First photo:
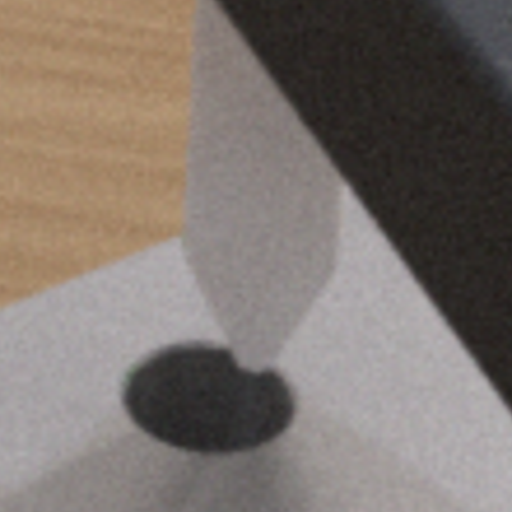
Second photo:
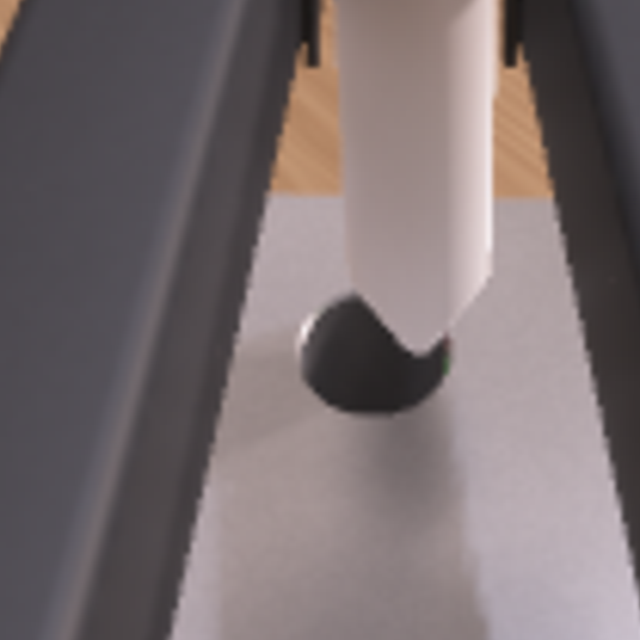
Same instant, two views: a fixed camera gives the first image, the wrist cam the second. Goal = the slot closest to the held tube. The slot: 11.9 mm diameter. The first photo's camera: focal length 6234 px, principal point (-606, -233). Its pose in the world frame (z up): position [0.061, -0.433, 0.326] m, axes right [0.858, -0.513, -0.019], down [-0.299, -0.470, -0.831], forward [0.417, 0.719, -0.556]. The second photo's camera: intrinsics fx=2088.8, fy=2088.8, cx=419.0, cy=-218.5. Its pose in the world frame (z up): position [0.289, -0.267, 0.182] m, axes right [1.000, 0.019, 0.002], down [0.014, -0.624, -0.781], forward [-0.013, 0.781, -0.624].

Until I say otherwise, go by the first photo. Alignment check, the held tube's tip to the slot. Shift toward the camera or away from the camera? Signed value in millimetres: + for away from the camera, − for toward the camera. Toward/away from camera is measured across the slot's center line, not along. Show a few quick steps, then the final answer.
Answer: The first photo: bottom at (255, 359), slot at (208, 396)
The second photo: bottom at (419, 339), slot at (374, 350)
Let g be the gap along the axis, d the offset away from the first photo's camera, and s the offset to the right in the first photo
s ≈ 3.1 mm
In the first photo it looks 2.9 mm out along the axis: 0.77 g + 0.63 d = 2.9
In the second photo it looks 3.6 mm across the axis (right is positive): 0.68 d + 0.73 s = 3.6
Solving: g = 2.2 mm, d = 2.0 mm
Final answer: -2.0

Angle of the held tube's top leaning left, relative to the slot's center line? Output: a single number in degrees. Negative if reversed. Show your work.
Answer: Bottom at (255, 359)
20 mm back along its center line: (268, 136)
If it were straight, that would be at (271, 136)
The difference has a component of 2.7 px left
At about 14.47 px/mm, that's 2.7 / 14.47 = 0.2 mm
Its top leans asin(0.2 / 20) = 1° that way, so its bottom points right
Final answer: 1
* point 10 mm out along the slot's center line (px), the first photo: (216, 286)
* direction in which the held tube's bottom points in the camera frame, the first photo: [0.03, 0.83, 0.56]
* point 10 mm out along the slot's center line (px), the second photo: (373, 272)
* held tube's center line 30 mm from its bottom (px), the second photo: (415, 81)
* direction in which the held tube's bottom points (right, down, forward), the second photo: [0.01, 0.78, 0.62]
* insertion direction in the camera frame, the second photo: [0.00, 0.78, 0.62]
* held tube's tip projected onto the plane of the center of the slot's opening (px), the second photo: (419, 355)
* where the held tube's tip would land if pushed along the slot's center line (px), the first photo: (253, 382)

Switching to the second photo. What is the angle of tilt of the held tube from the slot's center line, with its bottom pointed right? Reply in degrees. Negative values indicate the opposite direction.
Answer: 1
